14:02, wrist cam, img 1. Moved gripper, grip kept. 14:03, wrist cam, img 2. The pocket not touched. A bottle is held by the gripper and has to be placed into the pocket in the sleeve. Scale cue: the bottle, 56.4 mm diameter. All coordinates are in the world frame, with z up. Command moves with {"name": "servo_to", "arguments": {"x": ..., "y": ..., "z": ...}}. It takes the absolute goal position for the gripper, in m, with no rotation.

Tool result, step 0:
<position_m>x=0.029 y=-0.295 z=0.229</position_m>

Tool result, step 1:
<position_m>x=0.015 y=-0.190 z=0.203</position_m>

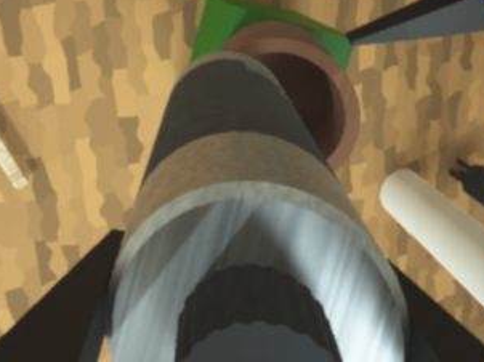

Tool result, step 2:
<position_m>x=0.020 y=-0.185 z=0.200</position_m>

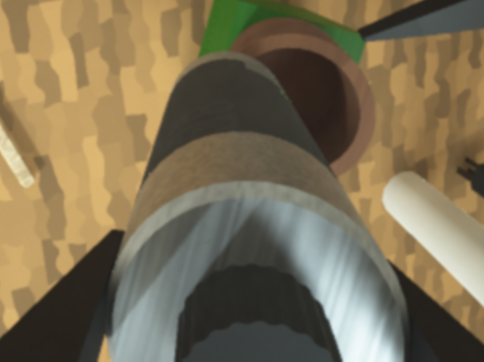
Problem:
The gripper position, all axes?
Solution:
x=0.020 y=-0.185 z=0.200

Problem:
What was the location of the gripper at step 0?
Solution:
x=0.029 y=-0.295 z=0.229
